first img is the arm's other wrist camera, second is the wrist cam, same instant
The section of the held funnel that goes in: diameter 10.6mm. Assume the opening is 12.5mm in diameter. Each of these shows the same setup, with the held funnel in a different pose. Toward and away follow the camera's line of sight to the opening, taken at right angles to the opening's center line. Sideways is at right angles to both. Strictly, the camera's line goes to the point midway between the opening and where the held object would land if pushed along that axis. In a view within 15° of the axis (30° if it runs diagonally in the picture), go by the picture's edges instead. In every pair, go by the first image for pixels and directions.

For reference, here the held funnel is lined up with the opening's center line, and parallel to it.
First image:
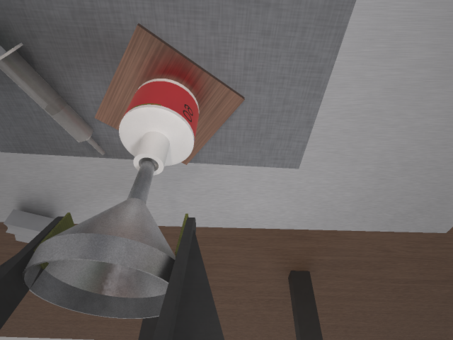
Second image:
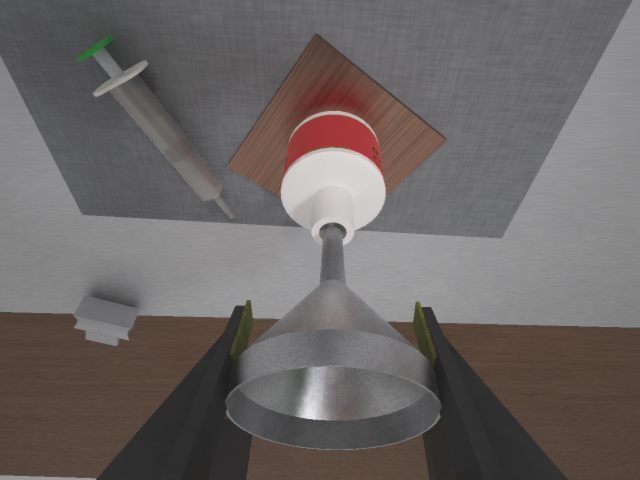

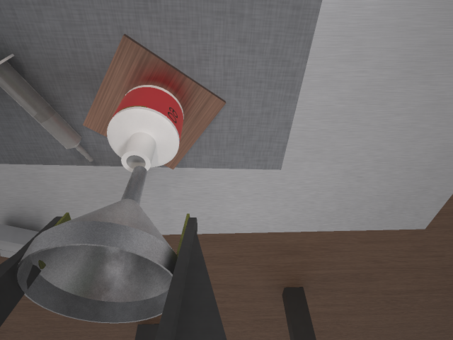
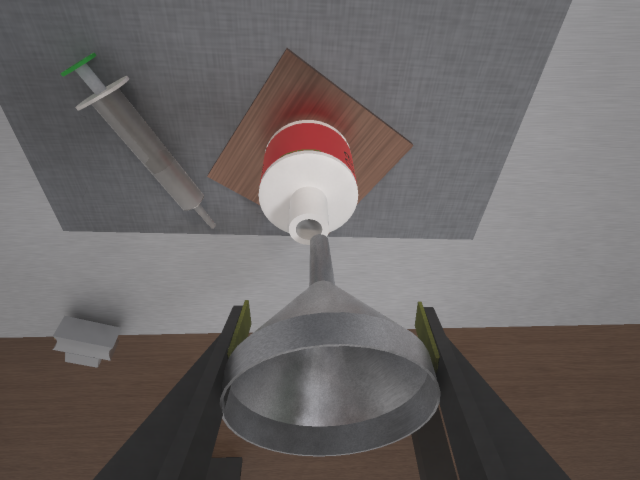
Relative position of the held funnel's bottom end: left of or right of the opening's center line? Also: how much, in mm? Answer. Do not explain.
Right, 4 mm
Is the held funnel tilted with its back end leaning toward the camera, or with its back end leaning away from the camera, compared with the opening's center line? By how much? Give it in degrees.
Toward, 2 degrees
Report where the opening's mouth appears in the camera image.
(136, 162)
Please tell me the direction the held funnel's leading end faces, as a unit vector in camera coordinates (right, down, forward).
[-0.04, -0.63, 0.77]

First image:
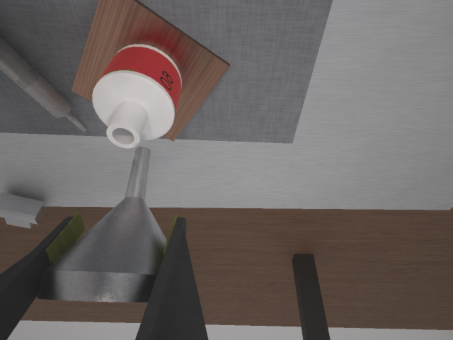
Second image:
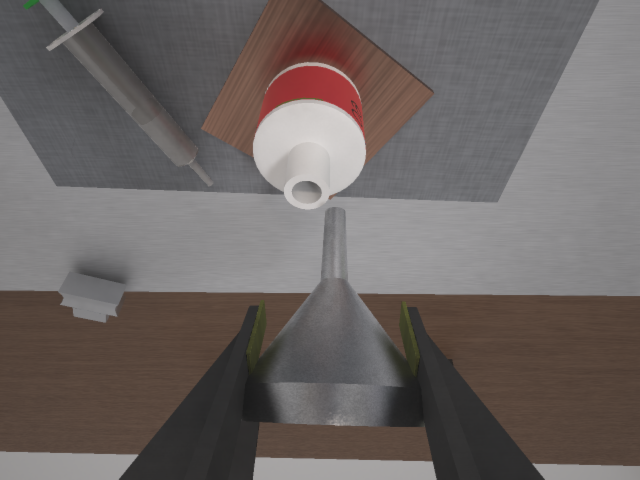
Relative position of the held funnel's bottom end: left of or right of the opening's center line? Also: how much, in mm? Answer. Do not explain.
Right, 13 mm
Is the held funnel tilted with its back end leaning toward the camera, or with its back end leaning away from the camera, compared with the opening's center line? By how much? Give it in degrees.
Away, 16 degrees
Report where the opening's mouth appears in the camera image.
(123, 136)
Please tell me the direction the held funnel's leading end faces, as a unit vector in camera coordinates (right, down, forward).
[0.03, -0.91, 0.41]

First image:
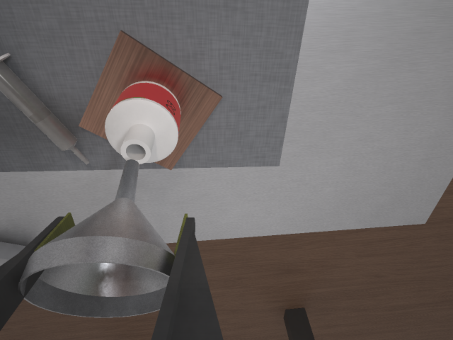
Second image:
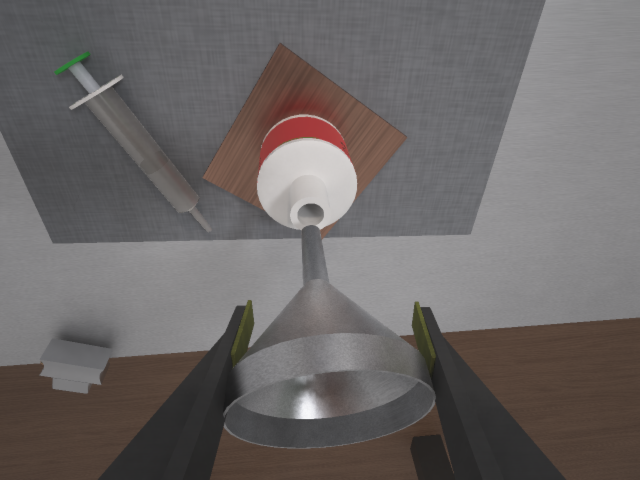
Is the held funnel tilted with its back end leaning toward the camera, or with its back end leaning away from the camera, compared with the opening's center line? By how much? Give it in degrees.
Away, 10 degrees
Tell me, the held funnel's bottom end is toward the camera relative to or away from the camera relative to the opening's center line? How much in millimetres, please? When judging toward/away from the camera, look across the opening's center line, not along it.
Away, 2 mm
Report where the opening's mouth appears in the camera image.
(135, 152)
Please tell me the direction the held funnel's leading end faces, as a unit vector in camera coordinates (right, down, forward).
[-0.09, -0.73, 0.67]

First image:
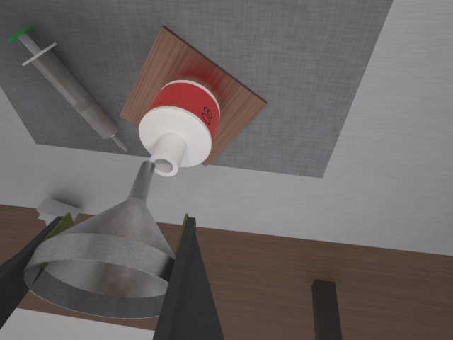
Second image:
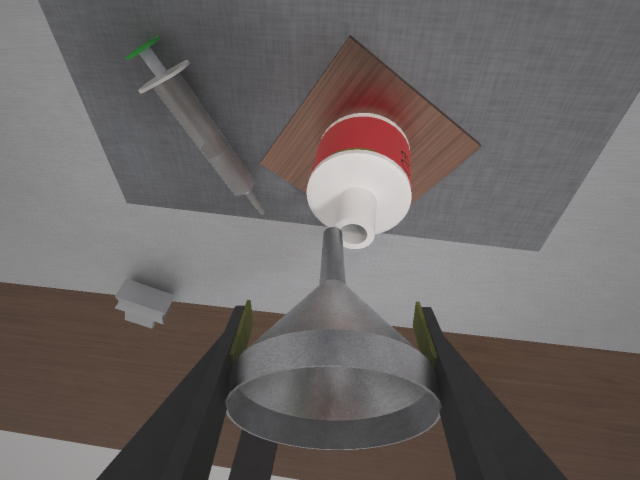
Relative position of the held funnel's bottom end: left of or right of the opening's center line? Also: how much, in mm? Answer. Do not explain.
Left, 8 mm
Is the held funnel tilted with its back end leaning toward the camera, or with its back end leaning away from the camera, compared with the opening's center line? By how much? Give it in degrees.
Toward, 3 degrees
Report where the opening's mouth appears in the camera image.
(163, 165)
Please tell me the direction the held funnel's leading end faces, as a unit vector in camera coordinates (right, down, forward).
[0.03, -0.71, 0.70]
